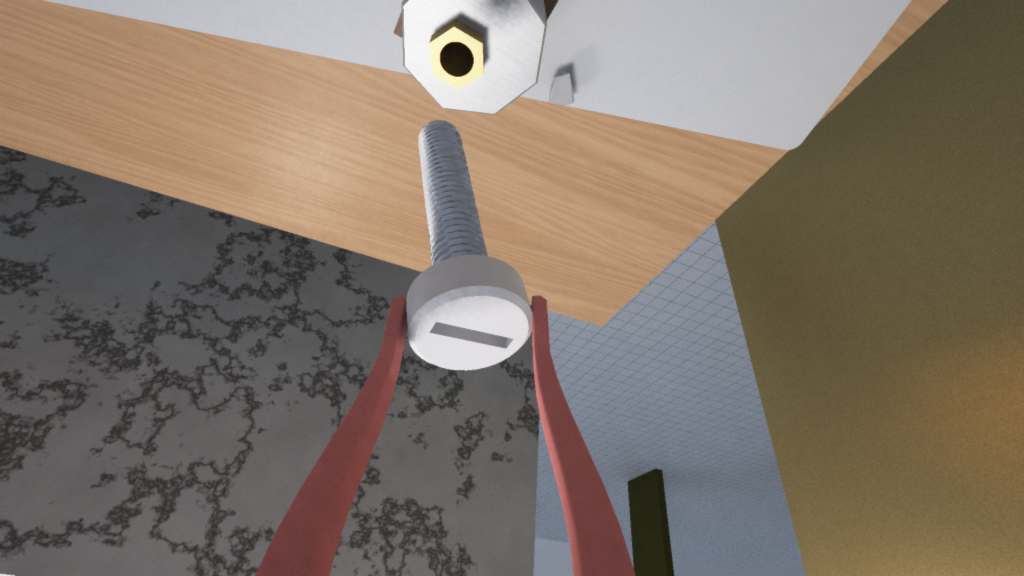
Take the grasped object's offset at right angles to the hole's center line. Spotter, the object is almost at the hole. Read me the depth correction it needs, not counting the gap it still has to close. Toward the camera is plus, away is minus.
+2.4 mm
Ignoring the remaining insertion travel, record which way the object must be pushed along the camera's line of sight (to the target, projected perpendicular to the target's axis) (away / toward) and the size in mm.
Toward, 2.4 mm
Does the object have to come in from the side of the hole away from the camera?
Yes
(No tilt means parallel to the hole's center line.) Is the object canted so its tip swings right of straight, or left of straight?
Left
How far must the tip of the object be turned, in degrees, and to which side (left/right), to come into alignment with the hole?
10 degrees, right
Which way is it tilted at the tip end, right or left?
left
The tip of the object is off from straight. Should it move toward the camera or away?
toward
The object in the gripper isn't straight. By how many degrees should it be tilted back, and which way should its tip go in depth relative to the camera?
3°, tip toward the camera
